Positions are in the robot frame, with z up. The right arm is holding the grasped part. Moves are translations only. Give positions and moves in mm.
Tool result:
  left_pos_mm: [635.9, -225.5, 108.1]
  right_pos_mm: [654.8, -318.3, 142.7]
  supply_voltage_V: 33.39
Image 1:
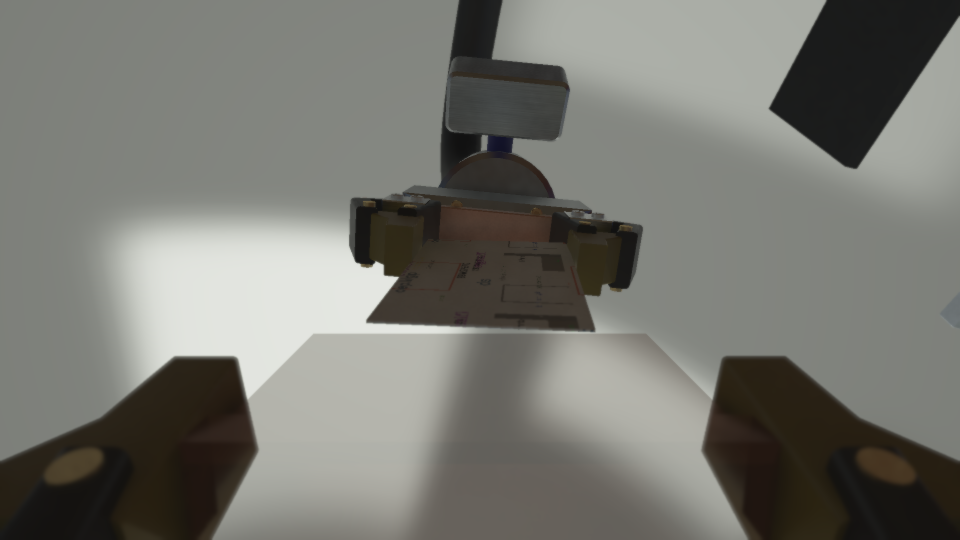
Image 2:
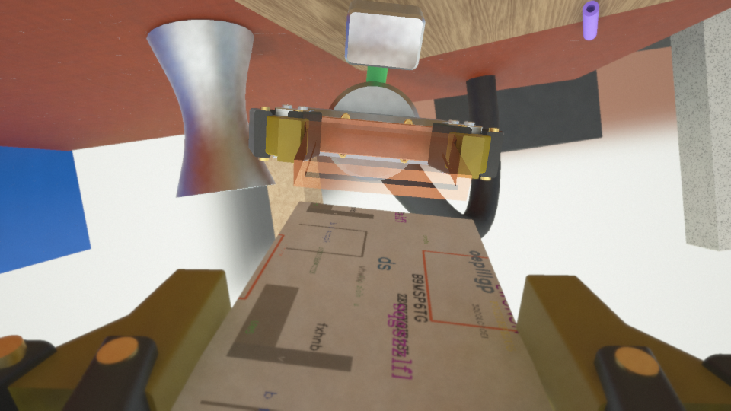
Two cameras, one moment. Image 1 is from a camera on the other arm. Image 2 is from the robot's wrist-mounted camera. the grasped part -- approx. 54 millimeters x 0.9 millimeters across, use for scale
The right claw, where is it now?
[654.8, -318.3, 142.7]
